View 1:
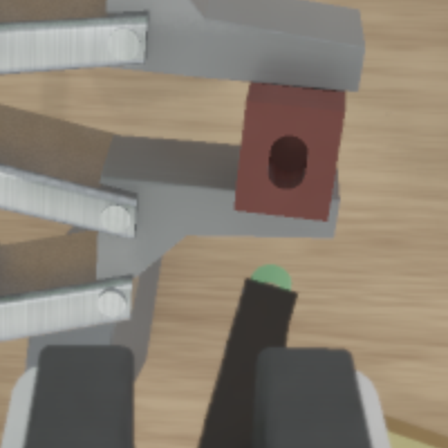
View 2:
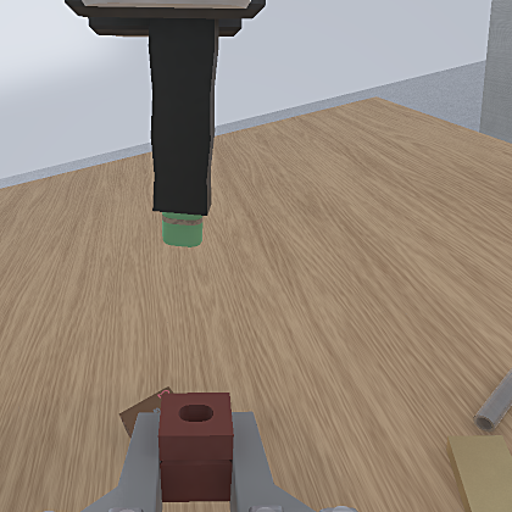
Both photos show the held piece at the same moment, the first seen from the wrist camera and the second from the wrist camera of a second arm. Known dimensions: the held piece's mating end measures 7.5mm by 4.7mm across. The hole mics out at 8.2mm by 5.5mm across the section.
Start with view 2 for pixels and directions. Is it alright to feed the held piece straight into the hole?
No. Tilt the held piece's tail end 3.2 degrees further from the camera, pivoting on its leading end. Turn it 8.6 degrees anticlockwise, as seen from its tail end. Shift the held piece 2 mm to the right. Then guide it straight in.
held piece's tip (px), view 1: [268, 291]
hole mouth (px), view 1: [287, 162]
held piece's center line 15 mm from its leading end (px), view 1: [250, 362]
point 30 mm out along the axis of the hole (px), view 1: [275, 257]
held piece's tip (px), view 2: [182, 241]
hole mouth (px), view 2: [195, 413]
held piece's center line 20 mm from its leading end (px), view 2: [183, 131]
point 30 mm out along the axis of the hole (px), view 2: [195, 302]
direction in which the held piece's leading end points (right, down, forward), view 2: [-0.04, 0.84, 0.54]
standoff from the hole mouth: 44 mm
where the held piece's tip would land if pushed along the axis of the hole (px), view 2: [185, 414]
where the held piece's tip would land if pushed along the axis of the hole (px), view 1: [287, 146]

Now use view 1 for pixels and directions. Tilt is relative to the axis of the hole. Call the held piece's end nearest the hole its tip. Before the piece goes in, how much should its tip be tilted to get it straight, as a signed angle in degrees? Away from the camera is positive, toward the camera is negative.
+1.6°

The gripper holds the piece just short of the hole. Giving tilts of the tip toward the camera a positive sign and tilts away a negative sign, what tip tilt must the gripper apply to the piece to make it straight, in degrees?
-1.6°
